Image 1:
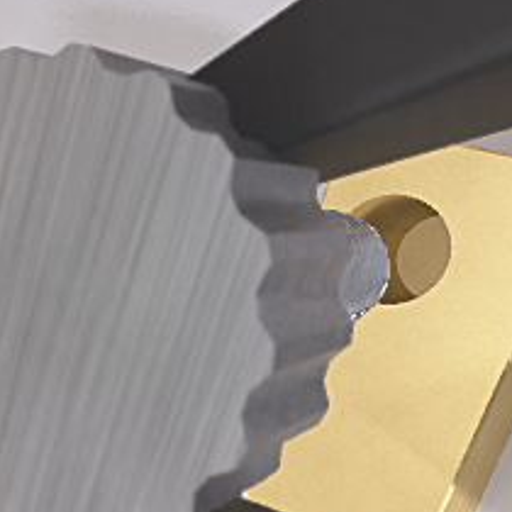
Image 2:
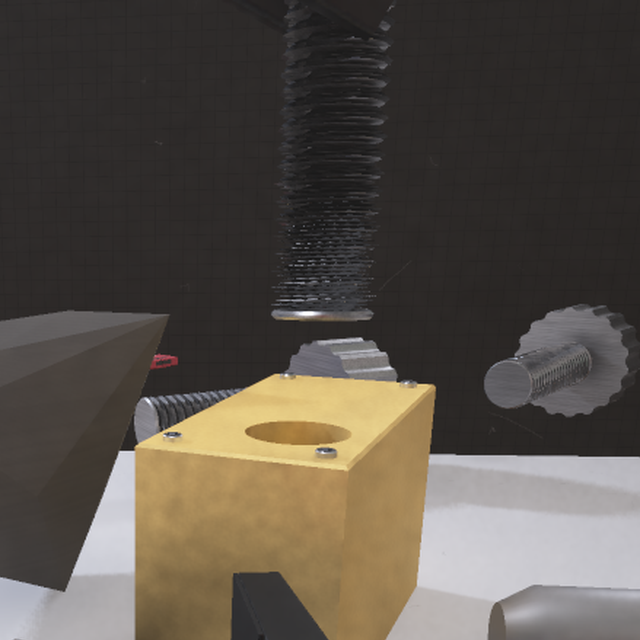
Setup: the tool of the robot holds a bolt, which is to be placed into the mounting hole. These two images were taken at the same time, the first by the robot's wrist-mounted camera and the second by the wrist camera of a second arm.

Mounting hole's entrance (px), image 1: (389, 249)
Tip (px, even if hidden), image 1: (330, 268)
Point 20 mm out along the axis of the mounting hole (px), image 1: (356, 243)
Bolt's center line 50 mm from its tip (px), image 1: (196, 285)
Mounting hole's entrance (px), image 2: (297, 432)
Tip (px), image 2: (321, 318)
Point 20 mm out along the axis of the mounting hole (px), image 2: (303, 330)
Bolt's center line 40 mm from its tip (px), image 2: (334, 97)
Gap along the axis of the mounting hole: 21.8 mm
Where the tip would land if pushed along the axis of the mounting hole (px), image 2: (315, 428)
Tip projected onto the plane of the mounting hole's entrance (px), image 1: (368, 271)
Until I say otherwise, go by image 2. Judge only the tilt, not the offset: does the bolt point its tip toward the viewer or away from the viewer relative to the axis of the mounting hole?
Toward
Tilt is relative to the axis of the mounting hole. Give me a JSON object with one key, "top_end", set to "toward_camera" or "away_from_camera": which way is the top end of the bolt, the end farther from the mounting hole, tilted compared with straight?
{"top_end": "away_from_camera"}
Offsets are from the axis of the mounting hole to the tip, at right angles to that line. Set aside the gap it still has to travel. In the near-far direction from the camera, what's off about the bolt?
It's too far from the camera.
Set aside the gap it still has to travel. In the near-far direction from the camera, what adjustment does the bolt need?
Move it nearer the camera.
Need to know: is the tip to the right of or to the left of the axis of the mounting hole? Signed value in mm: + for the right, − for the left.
3.3
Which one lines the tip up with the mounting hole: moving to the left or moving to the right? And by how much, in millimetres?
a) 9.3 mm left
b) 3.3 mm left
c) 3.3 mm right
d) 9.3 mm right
b
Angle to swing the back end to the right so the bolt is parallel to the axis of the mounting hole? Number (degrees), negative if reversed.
0
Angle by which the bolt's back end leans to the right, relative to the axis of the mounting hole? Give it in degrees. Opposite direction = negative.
0
